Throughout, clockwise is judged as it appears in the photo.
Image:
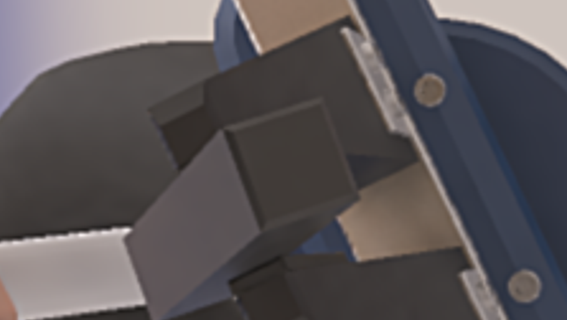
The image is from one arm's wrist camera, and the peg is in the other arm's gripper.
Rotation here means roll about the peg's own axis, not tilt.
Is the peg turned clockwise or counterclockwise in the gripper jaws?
Clockwise
